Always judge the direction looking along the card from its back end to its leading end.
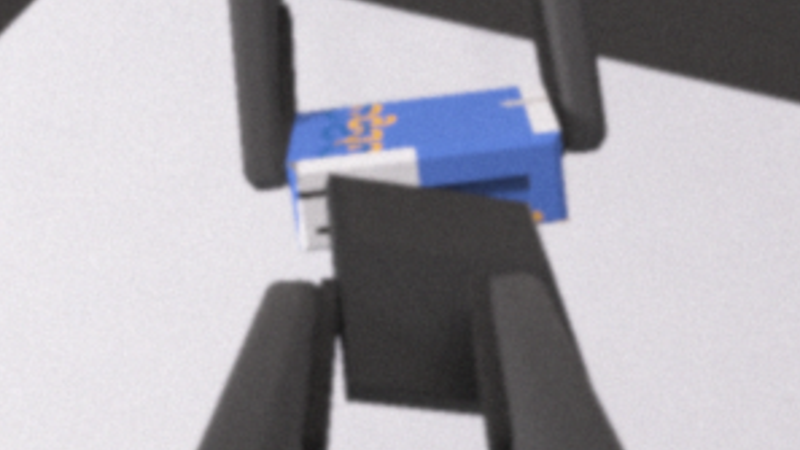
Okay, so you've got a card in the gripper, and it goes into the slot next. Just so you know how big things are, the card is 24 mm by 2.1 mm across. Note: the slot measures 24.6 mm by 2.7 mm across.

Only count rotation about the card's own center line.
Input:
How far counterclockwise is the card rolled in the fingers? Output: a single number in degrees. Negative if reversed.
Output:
-16
